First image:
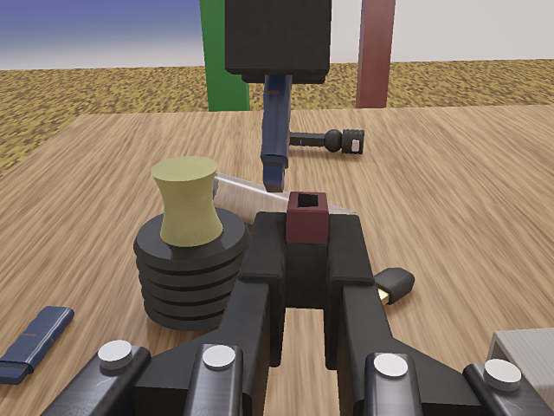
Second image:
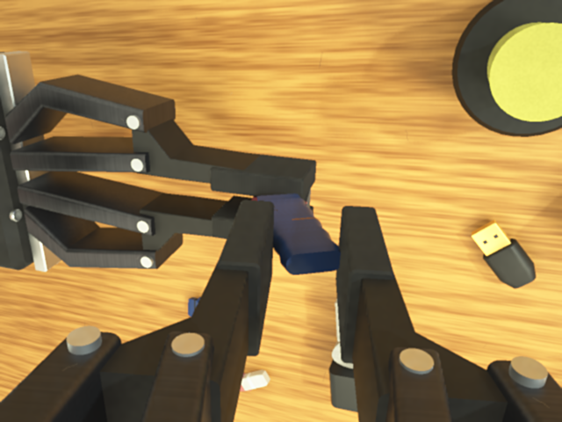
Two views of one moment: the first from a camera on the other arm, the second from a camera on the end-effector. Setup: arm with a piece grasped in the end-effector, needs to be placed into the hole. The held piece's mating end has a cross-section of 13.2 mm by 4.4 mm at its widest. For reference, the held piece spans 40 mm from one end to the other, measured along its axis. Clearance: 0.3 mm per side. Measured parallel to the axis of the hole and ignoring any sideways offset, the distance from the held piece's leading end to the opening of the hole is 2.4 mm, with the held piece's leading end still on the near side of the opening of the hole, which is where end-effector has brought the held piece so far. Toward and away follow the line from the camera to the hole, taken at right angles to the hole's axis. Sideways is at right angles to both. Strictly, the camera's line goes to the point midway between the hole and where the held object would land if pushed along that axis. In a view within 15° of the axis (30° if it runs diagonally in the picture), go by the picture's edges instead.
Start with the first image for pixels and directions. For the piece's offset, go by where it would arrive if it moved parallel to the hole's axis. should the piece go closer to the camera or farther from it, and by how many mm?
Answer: closer to the camera, 1 mm
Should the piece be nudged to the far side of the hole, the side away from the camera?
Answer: No
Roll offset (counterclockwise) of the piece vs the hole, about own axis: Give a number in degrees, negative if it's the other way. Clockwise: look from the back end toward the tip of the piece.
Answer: 0.0
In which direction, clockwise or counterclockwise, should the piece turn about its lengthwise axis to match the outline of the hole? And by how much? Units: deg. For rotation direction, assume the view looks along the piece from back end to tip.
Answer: 0.0°
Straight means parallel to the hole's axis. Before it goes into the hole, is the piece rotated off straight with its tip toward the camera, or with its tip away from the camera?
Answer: It's rotated with its tip toward the camera.
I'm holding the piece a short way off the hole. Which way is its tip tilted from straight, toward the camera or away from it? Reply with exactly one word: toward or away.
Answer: toward
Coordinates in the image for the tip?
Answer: [273, 189]
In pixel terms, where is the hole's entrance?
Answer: [307, 200]
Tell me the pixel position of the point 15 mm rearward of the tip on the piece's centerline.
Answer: [276, 128]
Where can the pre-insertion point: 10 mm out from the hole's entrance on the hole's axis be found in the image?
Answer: [309, 158]
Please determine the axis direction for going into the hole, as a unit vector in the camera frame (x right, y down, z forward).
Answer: [-0.01, 0.97, 0.26]
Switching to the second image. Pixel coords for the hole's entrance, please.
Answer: [275, 221]
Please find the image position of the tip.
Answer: [276, 200]
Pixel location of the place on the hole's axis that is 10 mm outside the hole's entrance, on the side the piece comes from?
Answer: [270, 234]
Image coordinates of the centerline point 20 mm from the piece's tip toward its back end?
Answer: [293, 227]
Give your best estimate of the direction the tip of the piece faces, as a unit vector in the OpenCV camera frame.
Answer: [-0.24, -0.40, 0.88]
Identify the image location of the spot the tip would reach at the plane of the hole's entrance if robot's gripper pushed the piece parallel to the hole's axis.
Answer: [277, 197]
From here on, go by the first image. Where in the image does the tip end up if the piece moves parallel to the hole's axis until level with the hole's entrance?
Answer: [273, 198]
